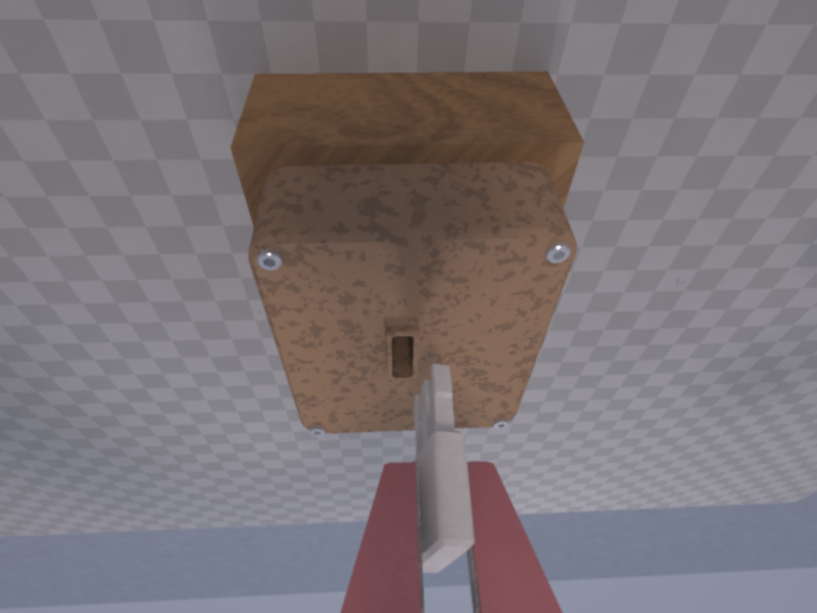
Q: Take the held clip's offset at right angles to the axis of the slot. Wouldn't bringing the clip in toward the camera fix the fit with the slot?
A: No

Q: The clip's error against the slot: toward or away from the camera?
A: Toward

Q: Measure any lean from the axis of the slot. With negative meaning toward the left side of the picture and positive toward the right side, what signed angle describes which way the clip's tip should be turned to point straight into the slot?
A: -2°

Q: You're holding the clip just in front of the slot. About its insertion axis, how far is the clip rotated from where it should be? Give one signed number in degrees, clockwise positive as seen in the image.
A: +15°

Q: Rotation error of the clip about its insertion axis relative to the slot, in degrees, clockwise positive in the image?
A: +15

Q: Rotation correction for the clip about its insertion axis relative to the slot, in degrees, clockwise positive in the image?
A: -15

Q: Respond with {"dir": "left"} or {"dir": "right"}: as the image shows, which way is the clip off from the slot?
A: {"dir": "right"}

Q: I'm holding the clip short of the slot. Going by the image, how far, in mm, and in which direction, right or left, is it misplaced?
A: 7.2 mm, right

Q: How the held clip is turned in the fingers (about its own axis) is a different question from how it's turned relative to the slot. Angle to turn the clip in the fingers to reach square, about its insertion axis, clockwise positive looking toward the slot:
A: -15°

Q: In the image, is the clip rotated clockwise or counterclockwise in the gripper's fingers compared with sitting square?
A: clockwise

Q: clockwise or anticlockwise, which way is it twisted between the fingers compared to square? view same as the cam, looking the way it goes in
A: clockwise
